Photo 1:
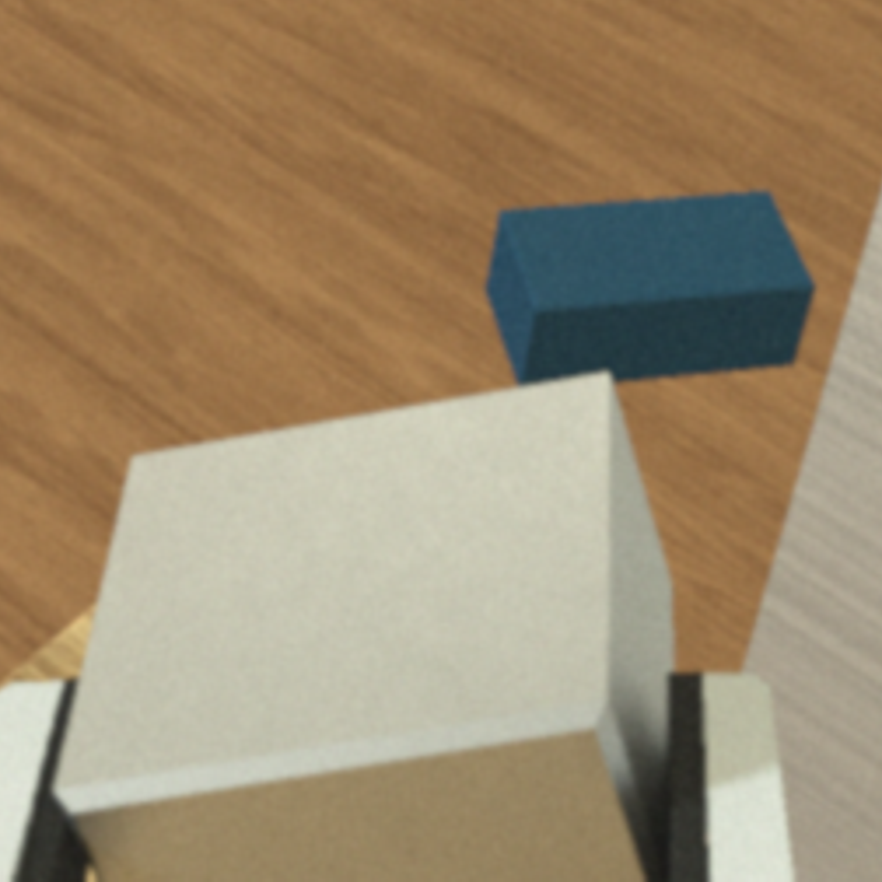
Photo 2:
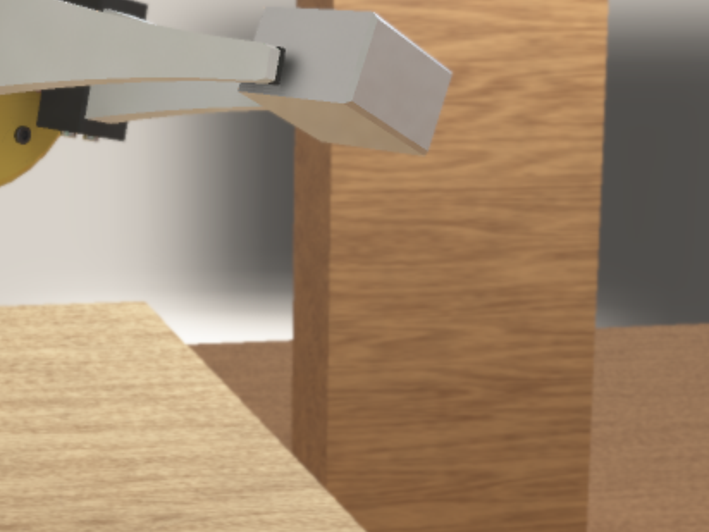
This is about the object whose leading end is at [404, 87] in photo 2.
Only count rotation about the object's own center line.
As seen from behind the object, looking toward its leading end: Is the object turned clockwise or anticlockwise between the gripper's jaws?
anticlockwise
